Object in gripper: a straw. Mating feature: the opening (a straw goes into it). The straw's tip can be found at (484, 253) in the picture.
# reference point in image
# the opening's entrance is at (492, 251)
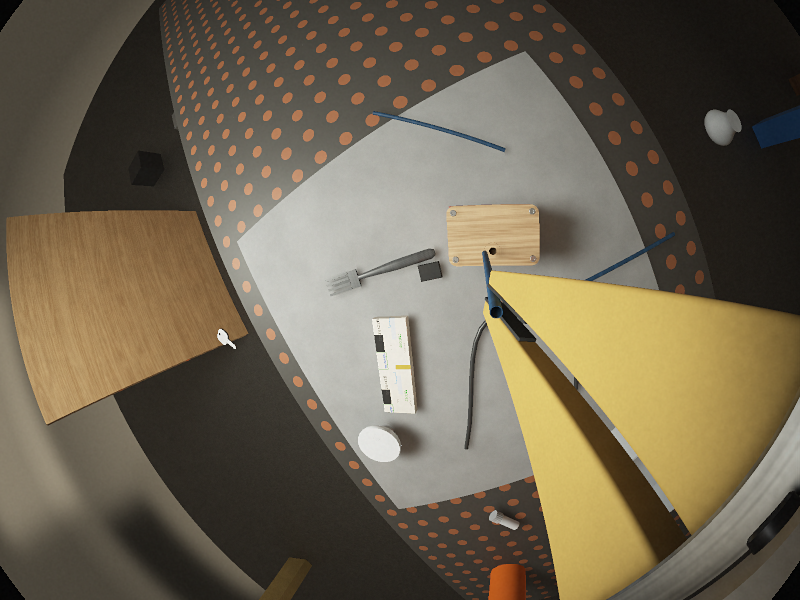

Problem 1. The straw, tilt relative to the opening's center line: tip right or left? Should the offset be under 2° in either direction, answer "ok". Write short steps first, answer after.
Tip at (484, 253)
50 mm back along its center line: (487, 264)
If it were straight, that would be at (486, 264)
The difference has a component of 0.2 px right
At about 1.66 px/mm, that's 0.2 / 1.66 = 0.1 mm
Its rear end leans asin(0.1 / 50) = 0° that way
So: ok
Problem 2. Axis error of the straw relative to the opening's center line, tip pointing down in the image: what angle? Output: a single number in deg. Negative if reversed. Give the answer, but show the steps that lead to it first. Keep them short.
Tip at (484, 253)
50 mm back along its center line: (487, 264)
If it were straight, that would be at (486, 264)
The difference has a component of 0.1 px up in the image
At about 1.66 px/mm, that's 0.1 / 1.66 = 0.1 mm
Its rear end leans asin(0.1 / 50) = 0° that way
So: 0
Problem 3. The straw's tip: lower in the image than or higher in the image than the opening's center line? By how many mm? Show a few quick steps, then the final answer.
Tip at (484, 253), opening at (492, 251)
Gap along the axis ≈ 6.9 mm
Pushed straight in, it lands at (484, 252)
Its miss has a component of 1.5 px down in the image
Scale that way ≈ 1.27 px/mm
Offset = 1.5 / 1.27 = 1.2 mm
So: Lower, 1.2 mm
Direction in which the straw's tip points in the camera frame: [0.25, -0.28, 0.93]
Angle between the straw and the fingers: 15°
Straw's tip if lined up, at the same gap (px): (493, 252)
